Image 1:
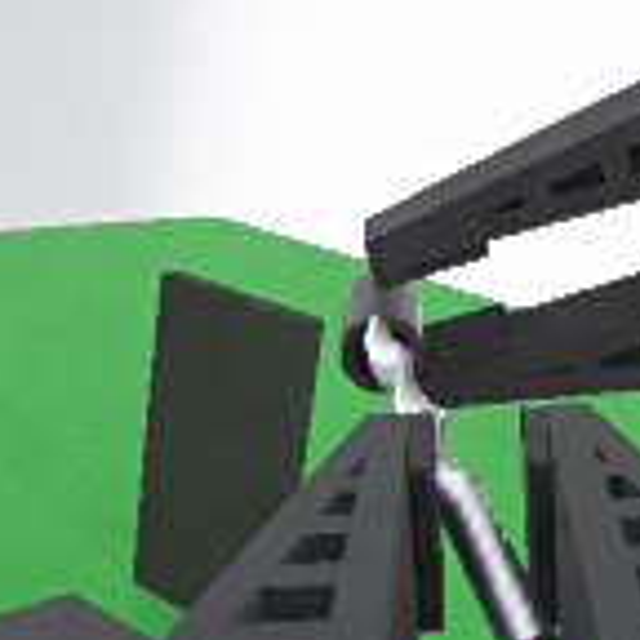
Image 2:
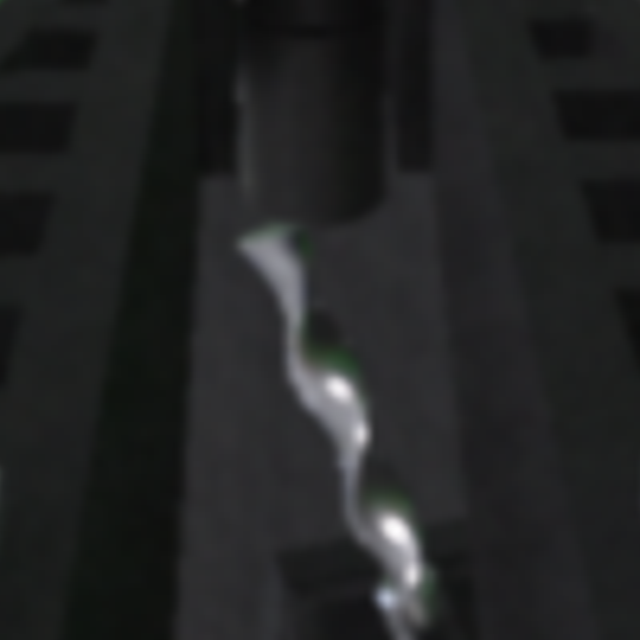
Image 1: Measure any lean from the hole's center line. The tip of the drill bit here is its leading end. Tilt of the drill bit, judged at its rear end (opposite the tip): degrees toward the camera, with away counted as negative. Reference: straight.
-15°
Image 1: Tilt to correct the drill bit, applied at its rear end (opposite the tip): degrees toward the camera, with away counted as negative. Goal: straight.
15°
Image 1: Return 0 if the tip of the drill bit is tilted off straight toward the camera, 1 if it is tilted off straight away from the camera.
0
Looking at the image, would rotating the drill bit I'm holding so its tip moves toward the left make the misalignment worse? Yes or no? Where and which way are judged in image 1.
Yes
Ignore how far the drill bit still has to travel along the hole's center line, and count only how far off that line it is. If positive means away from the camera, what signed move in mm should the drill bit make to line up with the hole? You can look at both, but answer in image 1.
+3.4 mm
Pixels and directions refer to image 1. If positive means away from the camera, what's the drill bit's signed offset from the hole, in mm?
-3.4 mm
